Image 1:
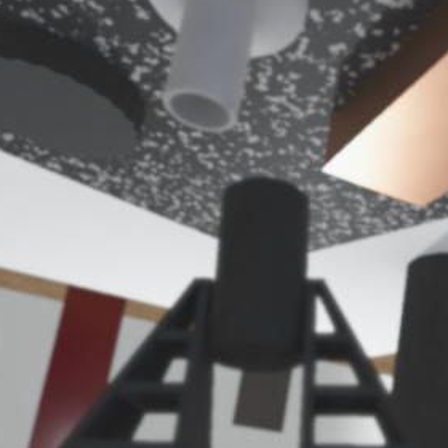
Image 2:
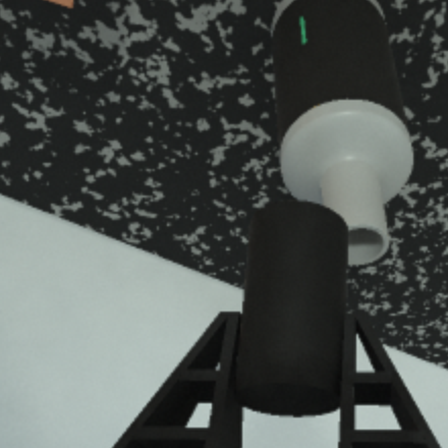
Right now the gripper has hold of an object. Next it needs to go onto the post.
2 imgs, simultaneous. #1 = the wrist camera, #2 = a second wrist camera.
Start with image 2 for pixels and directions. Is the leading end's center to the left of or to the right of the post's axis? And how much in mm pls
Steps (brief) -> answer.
Leading end at [299, 228], post at [358, 245]
Gap along the axis ≈ 7.3 mm
Pushed straight on, it lands at [296, 195]
Its miss has a component of 55.5 px left
Scale that way ≈ 5.67 px/mm
Offset = 55.5 / 5.67 = 9.8 mm
So: 9.8 mm left

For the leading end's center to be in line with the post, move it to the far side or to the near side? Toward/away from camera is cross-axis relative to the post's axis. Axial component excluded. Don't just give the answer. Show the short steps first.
Image 2: leading end at [299, 228], post at [358, 245]
Image 1: leading end at [266, 202], post at [200, 111]
Let g be the gap along the axis, d the offset away from image 2's camera, and s the offset to the right in image 2
s ≈ -9.8 mm
In image 2 it looks -4.0 mm out along the axis: 0.76 g + 0.65 d + 0.03 s = -4.0
In image 1 it looks 11.3 mm out along the axis: 0.87 g - 0.46 d + 0.17 s = 11.3
Solving: g = 7.3 mm, d = -14.3 mm
So: far side

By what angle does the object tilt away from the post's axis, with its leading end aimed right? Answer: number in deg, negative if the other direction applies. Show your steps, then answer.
Leading end at [299, 228]
20 mm back along its center line: [292, 342]
If it were straight, that would be at [308, 332]
The difference has a component of 18.4 px left
At about 6.77 px/mm, that's 18.4 / 6.77 = 2.7 mm
Its back end leans asin(2.7 / 20) = 8° that way, so its leading end points right
So: 8

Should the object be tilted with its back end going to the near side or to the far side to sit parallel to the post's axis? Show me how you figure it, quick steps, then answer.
If it were straight, the object would be seen about 48° from end-on
It's seen about 57° from end-on
Its back end leans 57 - 48 = 9° to the far side, so its leading end points to the near side
So: near side

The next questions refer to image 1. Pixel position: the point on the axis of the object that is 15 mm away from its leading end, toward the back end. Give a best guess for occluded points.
[261, 278]

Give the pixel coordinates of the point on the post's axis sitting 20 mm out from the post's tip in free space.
[174, 230]

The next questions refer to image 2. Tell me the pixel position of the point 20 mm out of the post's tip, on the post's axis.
[371, 335]

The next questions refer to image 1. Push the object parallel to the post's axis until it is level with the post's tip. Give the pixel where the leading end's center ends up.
[273, 164]

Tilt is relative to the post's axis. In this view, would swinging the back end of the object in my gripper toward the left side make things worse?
No

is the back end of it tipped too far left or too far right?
right
